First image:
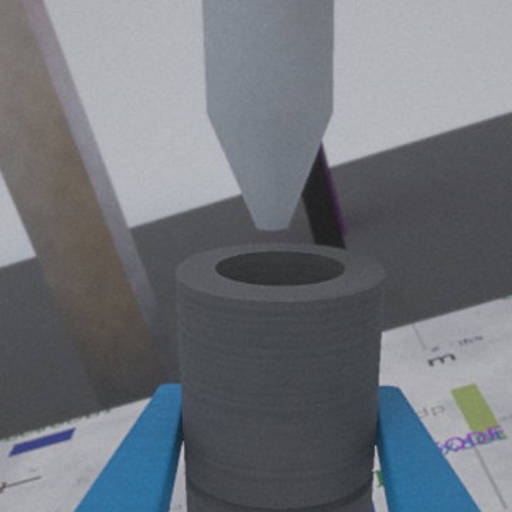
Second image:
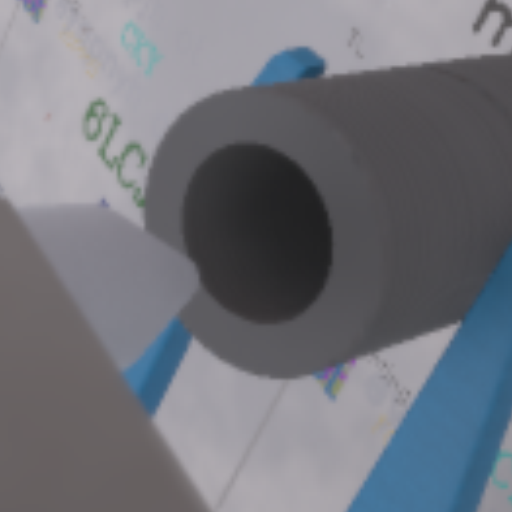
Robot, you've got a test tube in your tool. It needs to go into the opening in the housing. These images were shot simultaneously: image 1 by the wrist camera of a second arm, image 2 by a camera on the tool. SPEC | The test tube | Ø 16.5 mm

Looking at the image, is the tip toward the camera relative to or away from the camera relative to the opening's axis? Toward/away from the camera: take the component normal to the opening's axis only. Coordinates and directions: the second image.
away

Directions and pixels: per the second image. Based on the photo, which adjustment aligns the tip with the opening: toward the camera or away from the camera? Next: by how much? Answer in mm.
toward, 5.1 mm

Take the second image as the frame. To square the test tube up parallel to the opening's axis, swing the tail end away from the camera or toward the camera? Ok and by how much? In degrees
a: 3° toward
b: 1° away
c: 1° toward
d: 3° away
d

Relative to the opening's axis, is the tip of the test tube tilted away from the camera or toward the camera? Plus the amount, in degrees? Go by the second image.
away, 3°

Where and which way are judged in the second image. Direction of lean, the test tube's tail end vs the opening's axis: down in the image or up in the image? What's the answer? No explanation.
up
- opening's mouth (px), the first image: (280, 267)
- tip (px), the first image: (272, 228)
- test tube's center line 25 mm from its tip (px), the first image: (268, 27)
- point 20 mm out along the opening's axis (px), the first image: (281, 123)
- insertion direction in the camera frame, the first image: [-0.01, 0.91, 0.41]
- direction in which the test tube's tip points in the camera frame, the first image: [0.02, 0.95, 0.32]
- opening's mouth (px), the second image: (254, 232)
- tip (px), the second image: (182, 277)
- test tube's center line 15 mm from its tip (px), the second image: (89, 288)
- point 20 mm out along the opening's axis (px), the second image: (129, 262)
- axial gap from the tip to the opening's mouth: 7.0 mm
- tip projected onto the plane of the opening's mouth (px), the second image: (223, 267)
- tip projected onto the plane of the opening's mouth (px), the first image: (272, 278)

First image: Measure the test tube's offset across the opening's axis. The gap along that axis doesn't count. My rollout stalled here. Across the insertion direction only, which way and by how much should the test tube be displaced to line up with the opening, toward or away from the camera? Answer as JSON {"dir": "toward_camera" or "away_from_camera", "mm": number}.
{"dir": "away_from_camera", "mm": 5.6}

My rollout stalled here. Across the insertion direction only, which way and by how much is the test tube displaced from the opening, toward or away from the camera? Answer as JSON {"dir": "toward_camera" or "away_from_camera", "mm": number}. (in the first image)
{"dir": "toward_camera", "mm": 5.6}
